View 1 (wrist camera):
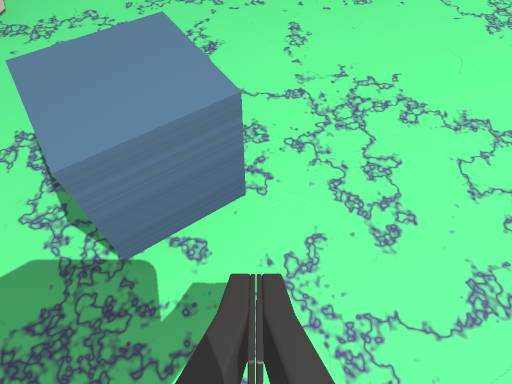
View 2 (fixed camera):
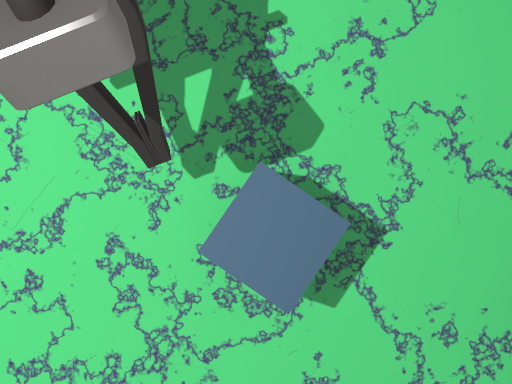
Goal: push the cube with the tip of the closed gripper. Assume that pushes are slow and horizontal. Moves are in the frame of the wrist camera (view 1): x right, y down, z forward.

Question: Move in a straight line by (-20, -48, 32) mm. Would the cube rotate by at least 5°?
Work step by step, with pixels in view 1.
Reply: The push goes from (255, 295) to (202, 140).
In view 1, it goes mostly up.
The center of mass is at (143, 137). Projected to the push's height, it's at (138, 125).
The push's line passes right of the center of mass.
Pushing up, right of the center of mass, turns it counterclockwise.
Answer: Yes.

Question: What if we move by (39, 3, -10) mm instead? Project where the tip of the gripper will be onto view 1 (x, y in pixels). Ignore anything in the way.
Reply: (415, 319)

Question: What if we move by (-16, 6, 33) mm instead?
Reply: (213, 284)
